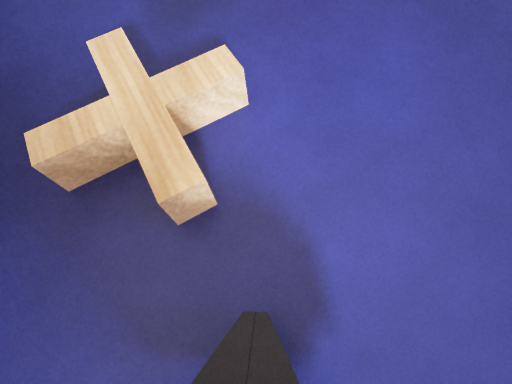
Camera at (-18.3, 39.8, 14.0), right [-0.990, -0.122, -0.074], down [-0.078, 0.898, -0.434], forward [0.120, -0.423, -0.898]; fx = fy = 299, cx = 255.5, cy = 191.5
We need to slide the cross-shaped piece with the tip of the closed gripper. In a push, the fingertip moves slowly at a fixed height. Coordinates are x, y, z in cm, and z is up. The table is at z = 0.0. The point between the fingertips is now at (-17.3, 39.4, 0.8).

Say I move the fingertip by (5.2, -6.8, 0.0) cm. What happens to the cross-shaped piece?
It slides along with almost no turn.

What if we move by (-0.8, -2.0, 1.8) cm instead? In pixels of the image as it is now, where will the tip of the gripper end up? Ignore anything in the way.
(279, 265)
